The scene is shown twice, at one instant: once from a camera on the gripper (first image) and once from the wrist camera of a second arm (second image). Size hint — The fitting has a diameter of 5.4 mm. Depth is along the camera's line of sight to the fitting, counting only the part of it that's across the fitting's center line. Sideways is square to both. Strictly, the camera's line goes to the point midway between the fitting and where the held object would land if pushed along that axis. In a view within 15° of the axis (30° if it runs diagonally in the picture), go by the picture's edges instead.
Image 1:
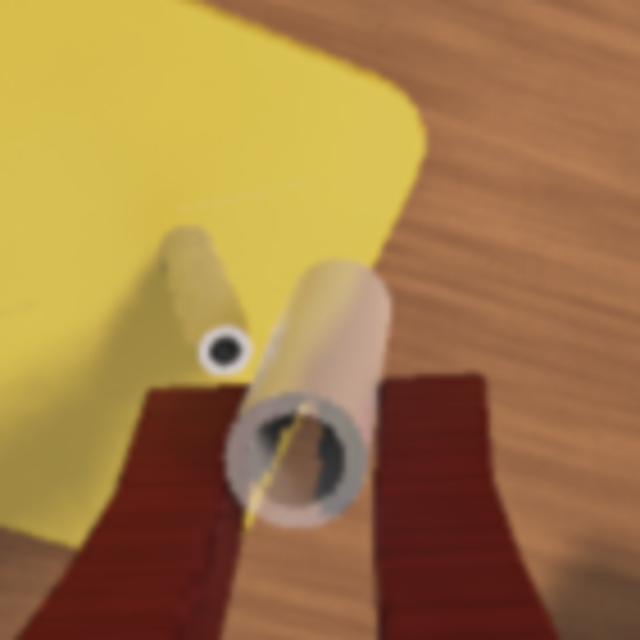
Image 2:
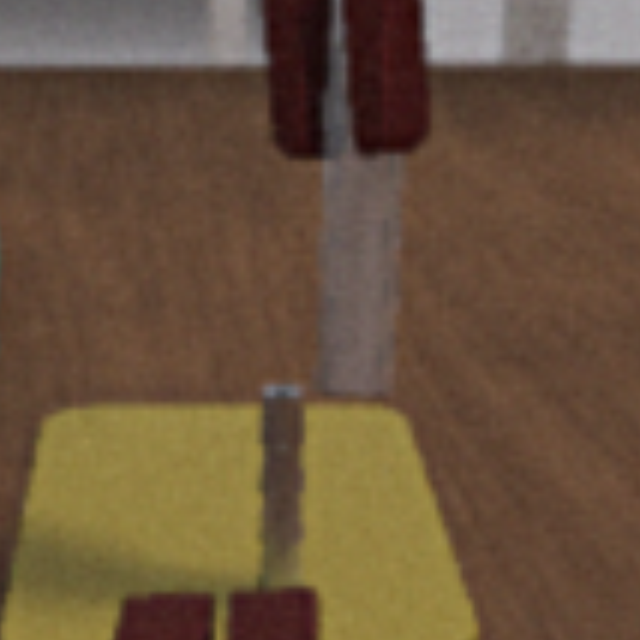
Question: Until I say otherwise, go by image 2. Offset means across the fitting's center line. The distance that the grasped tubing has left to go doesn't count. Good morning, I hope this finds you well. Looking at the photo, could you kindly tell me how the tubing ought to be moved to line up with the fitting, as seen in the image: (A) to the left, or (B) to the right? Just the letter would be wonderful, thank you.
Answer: A
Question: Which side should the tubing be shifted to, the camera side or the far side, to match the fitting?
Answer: The far side, 6.0 mm.
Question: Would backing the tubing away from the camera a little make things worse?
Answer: No
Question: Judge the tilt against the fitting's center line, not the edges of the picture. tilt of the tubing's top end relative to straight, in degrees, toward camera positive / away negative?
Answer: -17°
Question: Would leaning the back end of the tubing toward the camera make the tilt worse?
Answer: No
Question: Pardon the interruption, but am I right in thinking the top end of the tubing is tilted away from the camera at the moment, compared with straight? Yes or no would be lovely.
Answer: Yes
